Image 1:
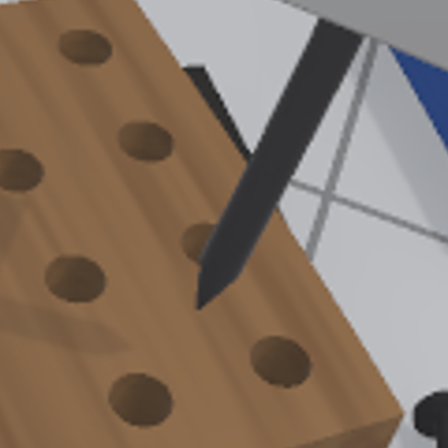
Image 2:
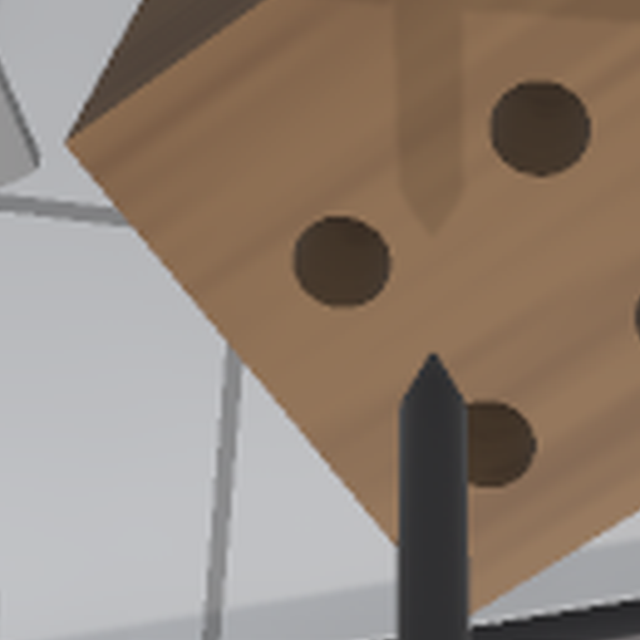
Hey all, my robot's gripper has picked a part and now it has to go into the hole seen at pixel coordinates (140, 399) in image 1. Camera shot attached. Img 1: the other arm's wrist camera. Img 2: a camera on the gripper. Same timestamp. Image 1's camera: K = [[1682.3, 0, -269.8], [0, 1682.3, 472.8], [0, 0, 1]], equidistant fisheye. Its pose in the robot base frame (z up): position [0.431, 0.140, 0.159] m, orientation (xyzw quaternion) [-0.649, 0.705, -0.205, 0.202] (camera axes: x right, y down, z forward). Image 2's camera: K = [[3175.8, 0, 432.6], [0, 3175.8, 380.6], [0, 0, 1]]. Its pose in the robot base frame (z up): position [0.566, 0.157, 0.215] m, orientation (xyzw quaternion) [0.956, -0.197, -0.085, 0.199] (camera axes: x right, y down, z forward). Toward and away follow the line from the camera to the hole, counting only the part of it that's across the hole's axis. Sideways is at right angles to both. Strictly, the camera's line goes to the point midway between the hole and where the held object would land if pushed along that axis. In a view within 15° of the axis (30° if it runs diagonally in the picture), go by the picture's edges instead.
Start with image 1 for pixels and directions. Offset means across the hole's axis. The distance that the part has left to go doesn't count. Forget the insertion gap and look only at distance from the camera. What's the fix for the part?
Move it toward the camera.
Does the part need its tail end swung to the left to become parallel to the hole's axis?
yes
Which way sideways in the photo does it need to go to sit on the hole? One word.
left
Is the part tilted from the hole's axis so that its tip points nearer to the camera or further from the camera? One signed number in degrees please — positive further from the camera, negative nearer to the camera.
-5
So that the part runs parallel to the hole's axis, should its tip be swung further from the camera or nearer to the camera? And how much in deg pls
5° further
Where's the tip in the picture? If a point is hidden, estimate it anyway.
(198, 307)
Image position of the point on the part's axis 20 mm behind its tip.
(279, 150)
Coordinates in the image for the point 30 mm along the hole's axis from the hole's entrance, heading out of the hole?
(206, 172)
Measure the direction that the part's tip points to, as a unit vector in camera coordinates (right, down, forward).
[-0.14, 0.57, 0.81]
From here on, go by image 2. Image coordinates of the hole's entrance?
(341, 262)
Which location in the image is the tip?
(433, 356)
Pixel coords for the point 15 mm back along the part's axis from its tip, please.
(433, 500)
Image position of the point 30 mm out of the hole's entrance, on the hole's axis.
(279, 479)
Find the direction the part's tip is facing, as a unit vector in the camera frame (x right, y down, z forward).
[0.00, -0.54, 0.84]
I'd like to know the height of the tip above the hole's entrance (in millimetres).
7
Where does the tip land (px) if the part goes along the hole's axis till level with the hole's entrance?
(443, 307)
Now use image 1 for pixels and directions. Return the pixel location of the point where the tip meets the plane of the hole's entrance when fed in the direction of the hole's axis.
(182, 357)
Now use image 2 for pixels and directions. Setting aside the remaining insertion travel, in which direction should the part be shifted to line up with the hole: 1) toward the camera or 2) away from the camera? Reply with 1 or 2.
1
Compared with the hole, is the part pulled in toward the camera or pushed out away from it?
Pushed out
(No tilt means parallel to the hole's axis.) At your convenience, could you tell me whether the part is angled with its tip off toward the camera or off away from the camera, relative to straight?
Toward
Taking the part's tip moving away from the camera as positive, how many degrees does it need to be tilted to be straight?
7°
